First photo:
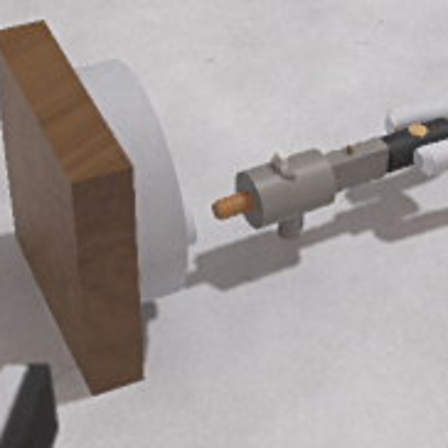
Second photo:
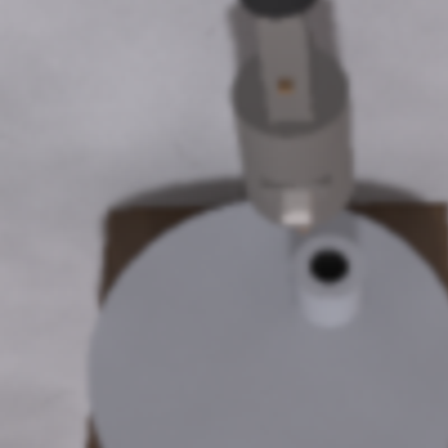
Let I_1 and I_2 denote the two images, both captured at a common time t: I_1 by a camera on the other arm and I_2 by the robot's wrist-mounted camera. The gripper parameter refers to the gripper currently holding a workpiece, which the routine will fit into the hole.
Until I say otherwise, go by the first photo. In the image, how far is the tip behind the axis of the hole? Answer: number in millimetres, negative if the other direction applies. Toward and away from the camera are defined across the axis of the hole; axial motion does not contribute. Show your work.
The first photo: tip at (215, 211), hole at (187, 222)
The second photo: tip at (303, 218), hole at (328, 266)
Let g be the gap along the axis, d the offset away from the first photo's camera, and s the offset downward in the first photo
s ≈ -0.6 mm
In the first photo it looks 7.3 mm out along the axis: 0.96 g - 0.29 d = 7.3
In the second photo it looks 6.8 mm out along the axis: 0.51 g + 0.59 d + 0.63 s = 6.8
Solving: g = 8.9 mm, d = 4.4 mm
Final answer: 4.4
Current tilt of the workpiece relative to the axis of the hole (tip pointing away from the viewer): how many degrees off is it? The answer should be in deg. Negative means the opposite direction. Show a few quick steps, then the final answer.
Tip at (215, 211)
50 mm back along its center line: (385, 154)
If it were straight, that would be at (390, 159)
The difference has a component of 2.7 px away from the viewer
At about 1.76 px/mm, that's 2.7 / 1.76 = 1.5 mm
Its rear end leans asin(1.5 / 50) = 2° that way, so its tip points toward the viewer
Final answer: -2
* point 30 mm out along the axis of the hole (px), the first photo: (299, 189)
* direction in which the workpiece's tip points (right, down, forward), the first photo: [-0.85, 0.26, -0.46]
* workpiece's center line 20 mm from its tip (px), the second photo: (295, 136)
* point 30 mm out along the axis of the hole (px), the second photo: (329, 148)
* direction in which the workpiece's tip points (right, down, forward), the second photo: [0.08, 0.60, 0.79]
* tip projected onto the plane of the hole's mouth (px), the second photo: (304, 251)
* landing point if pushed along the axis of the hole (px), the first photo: (181, 221)
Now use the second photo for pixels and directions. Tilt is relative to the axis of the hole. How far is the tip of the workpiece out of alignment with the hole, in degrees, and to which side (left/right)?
2 degrees, right
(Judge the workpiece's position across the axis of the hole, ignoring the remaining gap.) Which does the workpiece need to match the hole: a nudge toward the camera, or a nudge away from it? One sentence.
It needs a nudge toward the camera.
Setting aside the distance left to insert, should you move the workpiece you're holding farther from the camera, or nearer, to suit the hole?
Nearer
